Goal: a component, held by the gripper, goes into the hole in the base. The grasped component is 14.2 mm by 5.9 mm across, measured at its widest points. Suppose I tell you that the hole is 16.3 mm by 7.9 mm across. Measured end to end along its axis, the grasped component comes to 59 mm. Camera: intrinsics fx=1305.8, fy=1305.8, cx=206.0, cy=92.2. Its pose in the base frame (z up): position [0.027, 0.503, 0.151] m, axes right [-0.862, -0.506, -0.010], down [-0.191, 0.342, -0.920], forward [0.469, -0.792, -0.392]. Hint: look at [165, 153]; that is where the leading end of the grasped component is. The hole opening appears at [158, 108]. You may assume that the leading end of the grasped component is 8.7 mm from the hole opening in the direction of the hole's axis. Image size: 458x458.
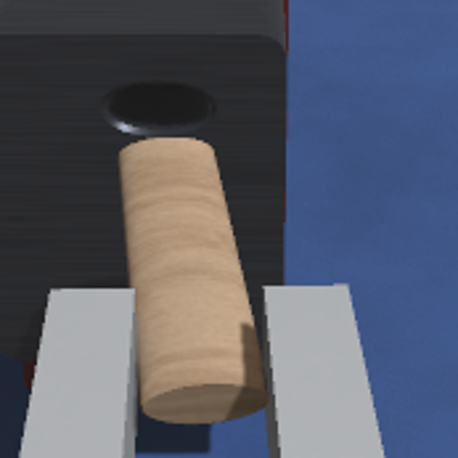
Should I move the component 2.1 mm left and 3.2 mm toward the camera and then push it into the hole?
No. Tilt the component's rear end 8° left, pivoting on its leading end. Then make that move, and slide it straight in.
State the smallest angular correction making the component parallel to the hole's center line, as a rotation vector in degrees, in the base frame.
[1, 1, -8]
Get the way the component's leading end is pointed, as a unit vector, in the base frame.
[0.59, -0.81, 0.03]
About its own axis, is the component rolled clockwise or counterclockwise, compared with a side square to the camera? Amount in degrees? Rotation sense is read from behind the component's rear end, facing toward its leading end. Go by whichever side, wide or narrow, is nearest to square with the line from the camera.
Clockwise, 7°
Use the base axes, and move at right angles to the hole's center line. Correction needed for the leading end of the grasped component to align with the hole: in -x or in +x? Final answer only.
+x
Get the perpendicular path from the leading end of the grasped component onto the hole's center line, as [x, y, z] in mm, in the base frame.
[1.4, 0.7, 3.5]
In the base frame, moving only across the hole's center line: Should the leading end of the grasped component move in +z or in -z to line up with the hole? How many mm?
+z, 3.5 mm
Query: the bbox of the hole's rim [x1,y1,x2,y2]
[106, 84, 210, 131]
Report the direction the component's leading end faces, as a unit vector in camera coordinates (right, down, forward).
[-0.10, -0.42, 0.90]
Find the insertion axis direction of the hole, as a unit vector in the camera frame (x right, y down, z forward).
[0.03, -0.39, 0.92]
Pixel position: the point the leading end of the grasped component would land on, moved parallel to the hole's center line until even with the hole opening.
[169, 129]
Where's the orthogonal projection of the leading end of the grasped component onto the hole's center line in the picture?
[154, 132]
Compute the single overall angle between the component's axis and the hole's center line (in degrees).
8°
